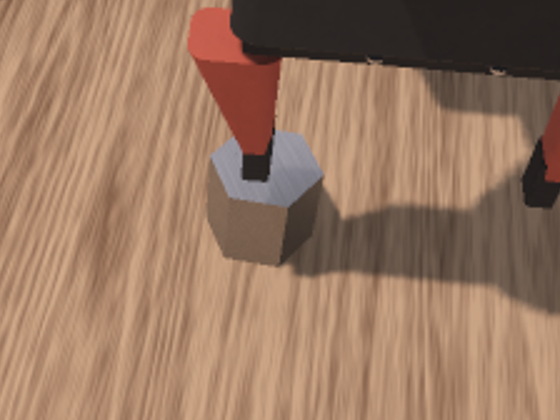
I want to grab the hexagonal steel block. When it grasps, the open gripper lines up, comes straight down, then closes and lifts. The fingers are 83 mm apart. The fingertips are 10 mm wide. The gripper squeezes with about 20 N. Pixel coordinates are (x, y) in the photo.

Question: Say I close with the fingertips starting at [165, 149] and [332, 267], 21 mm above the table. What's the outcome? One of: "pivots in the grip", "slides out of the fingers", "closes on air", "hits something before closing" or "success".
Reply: success
